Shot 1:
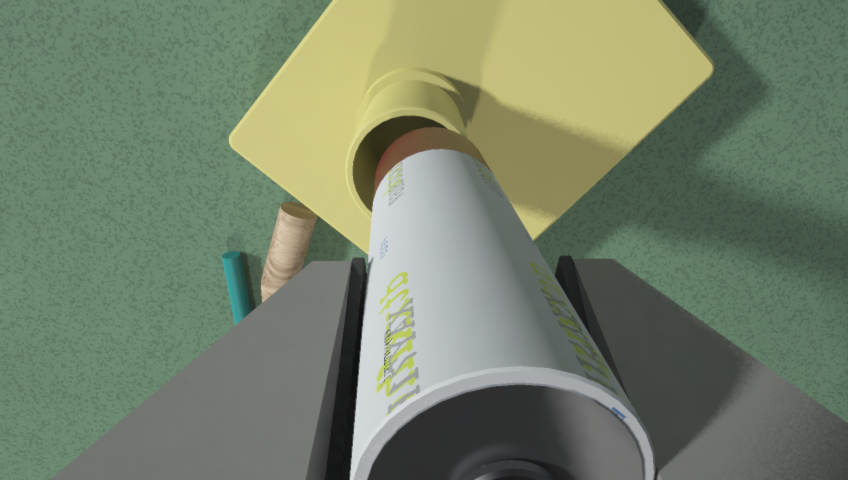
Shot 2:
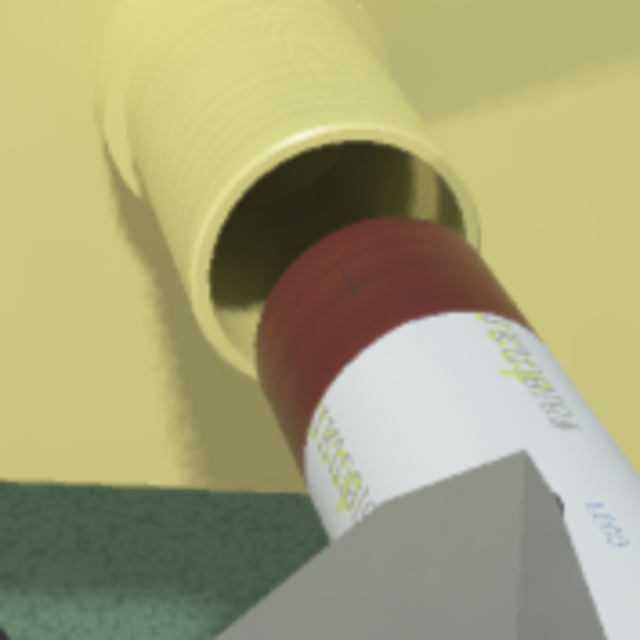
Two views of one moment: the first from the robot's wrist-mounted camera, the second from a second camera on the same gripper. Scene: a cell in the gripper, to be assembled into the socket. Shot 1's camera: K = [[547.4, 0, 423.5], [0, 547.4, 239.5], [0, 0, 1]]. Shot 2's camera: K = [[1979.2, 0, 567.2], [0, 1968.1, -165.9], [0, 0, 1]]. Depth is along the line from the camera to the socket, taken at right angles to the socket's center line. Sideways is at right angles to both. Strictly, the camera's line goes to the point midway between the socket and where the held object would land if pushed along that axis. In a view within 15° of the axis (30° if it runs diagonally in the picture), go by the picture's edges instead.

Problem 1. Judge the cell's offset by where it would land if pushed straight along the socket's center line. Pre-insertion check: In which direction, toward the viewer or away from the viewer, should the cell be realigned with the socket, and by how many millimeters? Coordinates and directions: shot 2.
Toward the viewer, 4.0 mm

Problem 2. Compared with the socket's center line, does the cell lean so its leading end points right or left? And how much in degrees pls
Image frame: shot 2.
Left, 1°

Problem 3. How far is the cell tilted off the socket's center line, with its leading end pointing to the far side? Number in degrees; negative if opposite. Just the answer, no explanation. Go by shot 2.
-3

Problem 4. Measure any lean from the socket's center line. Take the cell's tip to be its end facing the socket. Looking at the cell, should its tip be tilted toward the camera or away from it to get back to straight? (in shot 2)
away

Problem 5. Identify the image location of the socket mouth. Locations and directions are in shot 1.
(410, 173)

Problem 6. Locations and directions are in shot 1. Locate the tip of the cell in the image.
(431, 183)

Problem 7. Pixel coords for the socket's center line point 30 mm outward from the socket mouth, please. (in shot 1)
(407, 235)

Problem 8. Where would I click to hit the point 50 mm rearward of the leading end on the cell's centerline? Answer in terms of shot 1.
(466, 333)

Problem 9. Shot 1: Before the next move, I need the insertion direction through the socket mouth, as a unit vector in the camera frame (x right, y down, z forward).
[-0.01, -0.41, 0.91]

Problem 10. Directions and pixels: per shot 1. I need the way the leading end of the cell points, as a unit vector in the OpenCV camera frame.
[-0.06, -0.40, 0.92]

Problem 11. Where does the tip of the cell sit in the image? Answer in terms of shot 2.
(376, 327)

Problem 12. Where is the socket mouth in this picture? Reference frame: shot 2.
(340, 262)

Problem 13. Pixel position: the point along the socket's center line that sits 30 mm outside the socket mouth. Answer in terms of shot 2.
(444, 451)

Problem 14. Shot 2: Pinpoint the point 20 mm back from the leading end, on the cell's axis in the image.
(455, 464)

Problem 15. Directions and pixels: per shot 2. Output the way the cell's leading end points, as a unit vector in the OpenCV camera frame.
[-0.38, -0.29, 0.88]

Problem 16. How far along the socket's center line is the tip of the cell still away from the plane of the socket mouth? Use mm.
5.4 mm

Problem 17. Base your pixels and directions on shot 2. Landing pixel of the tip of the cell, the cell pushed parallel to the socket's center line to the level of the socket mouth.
(359, 297)

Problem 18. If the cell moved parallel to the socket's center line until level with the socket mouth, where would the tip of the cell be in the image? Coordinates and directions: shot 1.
(431, 174)

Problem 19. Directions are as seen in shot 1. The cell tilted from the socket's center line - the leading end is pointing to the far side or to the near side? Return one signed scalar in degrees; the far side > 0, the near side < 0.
1
